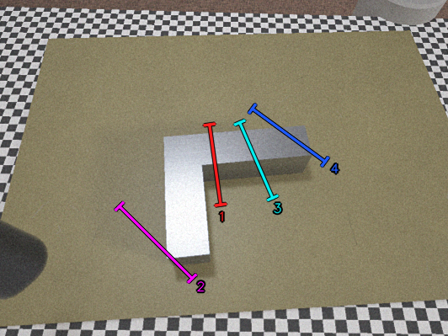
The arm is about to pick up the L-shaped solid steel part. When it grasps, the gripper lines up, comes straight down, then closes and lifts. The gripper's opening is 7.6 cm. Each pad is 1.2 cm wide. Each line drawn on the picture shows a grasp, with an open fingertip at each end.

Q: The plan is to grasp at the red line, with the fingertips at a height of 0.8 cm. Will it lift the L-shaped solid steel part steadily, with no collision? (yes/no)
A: yes
